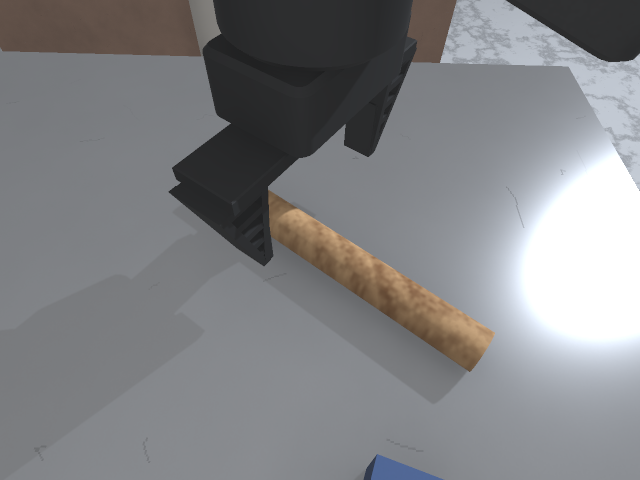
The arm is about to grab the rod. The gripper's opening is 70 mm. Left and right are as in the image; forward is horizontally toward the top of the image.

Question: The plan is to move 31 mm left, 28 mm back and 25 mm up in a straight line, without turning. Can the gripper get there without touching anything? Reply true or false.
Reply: true
